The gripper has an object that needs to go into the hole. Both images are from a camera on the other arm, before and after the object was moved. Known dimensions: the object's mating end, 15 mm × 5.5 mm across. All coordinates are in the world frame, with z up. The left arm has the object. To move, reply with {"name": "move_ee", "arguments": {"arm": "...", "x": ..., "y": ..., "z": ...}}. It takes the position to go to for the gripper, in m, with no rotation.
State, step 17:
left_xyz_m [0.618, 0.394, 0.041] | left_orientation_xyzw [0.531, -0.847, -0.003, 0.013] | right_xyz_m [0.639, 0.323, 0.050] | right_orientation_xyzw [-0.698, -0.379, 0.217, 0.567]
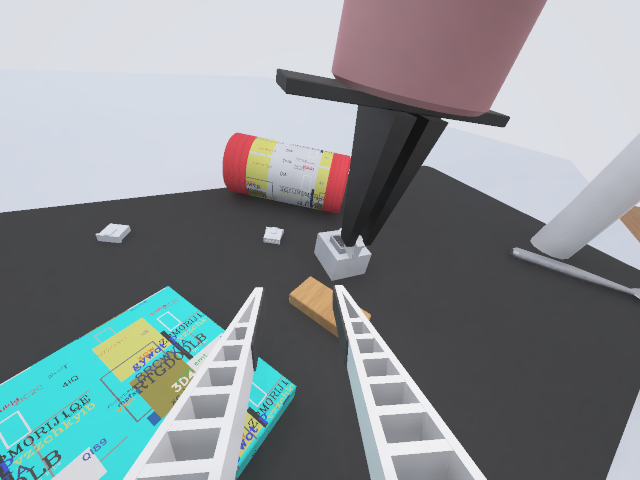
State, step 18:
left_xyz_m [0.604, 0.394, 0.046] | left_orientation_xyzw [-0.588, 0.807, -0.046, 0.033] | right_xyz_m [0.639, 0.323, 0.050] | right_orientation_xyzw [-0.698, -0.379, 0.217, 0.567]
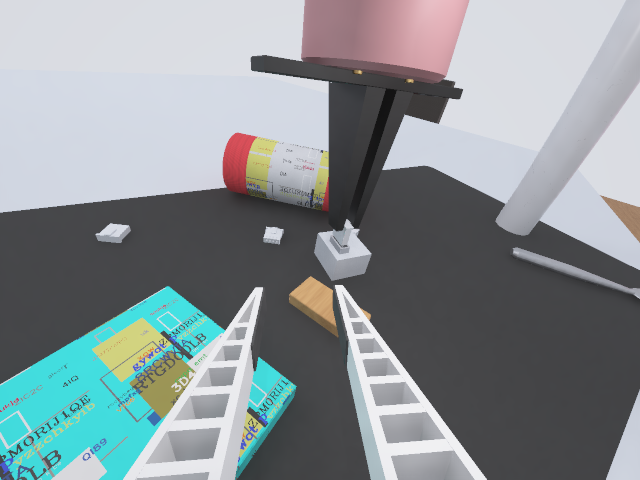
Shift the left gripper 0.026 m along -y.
{"name": "move_ee", "arguments": {"arm": "left", "x": 0.604, "y": 0.368, "z": 0.046}}
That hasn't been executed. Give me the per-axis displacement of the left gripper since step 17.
[-0.014, 0.000, 0.005]
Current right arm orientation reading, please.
[-0.698, -0.379, 0.217, 0.567]
